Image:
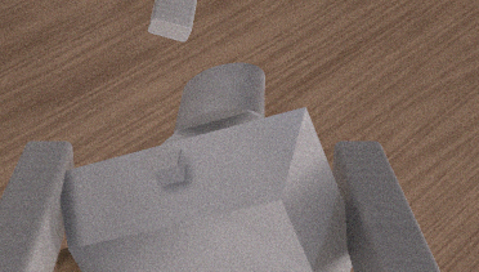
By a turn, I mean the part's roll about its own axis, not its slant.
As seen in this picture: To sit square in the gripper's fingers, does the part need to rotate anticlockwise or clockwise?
Clockwise
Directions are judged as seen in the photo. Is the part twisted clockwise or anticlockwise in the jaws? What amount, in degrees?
22° anticlockwise
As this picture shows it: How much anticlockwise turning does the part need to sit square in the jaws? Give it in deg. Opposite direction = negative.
-22
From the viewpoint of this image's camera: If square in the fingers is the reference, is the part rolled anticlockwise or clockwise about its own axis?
Anticlockwise
